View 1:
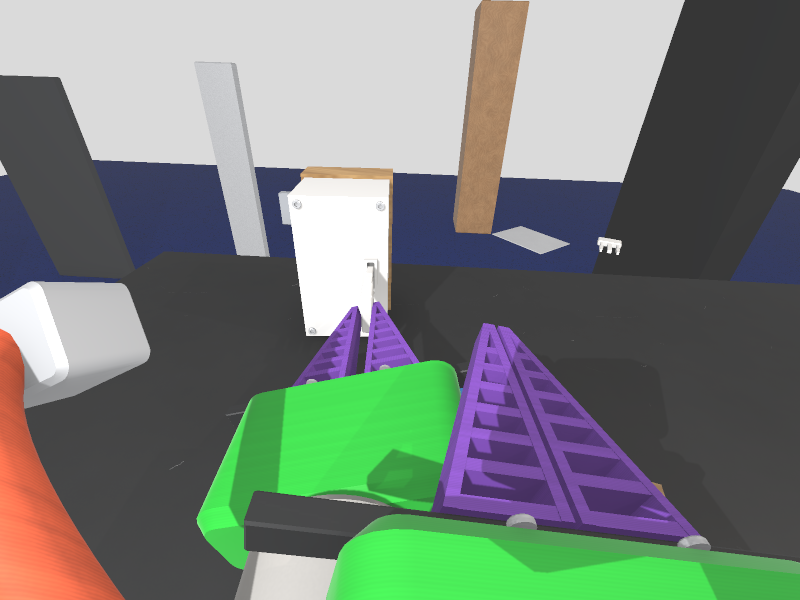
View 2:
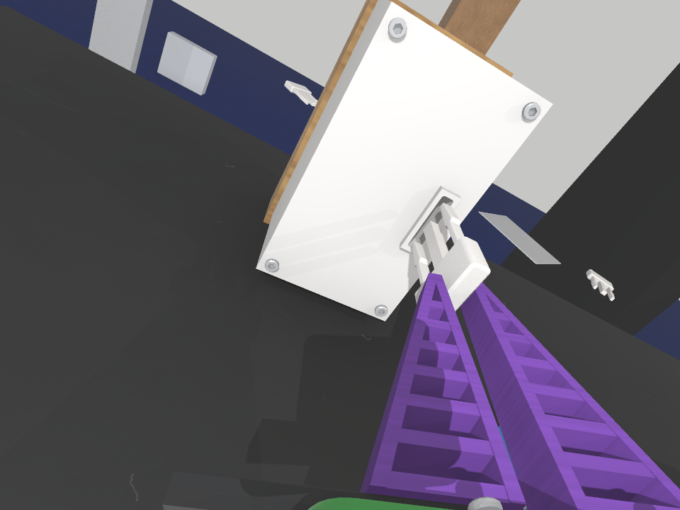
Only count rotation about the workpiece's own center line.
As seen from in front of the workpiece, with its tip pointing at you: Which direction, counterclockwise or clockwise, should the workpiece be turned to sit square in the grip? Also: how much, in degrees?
15 degrees clockwise
